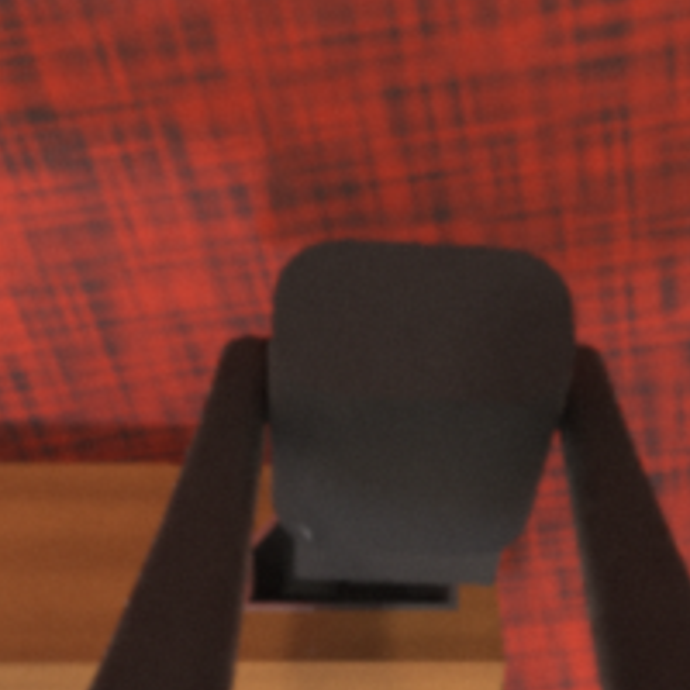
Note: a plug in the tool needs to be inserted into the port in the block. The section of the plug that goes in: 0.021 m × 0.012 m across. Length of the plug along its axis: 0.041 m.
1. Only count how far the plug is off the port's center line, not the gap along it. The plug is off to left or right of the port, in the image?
Right
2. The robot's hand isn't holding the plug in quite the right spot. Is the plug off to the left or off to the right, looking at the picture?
It's off to the right.
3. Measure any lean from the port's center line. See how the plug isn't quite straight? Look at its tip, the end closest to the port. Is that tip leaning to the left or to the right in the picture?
Left
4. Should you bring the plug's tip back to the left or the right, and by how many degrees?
The right, 2°
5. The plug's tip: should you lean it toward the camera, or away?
toward
